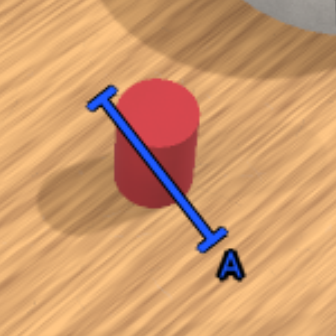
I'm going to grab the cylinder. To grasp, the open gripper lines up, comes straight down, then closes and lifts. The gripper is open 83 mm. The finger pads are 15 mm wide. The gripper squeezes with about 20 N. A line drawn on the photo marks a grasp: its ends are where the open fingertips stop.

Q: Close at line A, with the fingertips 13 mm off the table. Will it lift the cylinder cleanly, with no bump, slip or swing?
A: Yes.
